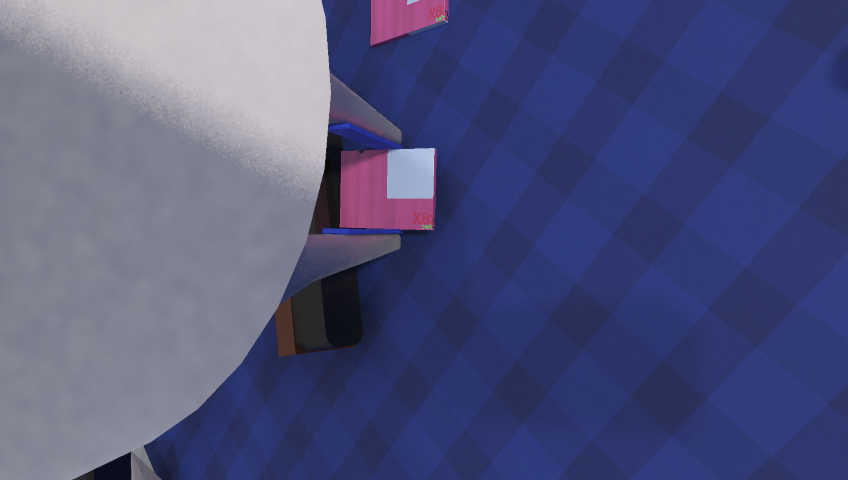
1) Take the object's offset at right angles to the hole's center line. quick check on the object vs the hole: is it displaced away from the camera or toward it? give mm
away from the camera, 2.3 mm

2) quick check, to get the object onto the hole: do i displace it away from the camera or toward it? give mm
toward the camera, 2.3 mm

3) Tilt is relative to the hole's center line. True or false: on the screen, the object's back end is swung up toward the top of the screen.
False

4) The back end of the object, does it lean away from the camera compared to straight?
Yes

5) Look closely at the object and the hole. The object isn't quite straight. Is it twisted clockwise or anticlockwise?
anticlockwise

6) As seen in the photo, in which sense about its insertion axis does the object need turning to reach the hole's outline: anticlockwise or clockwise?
clockwise
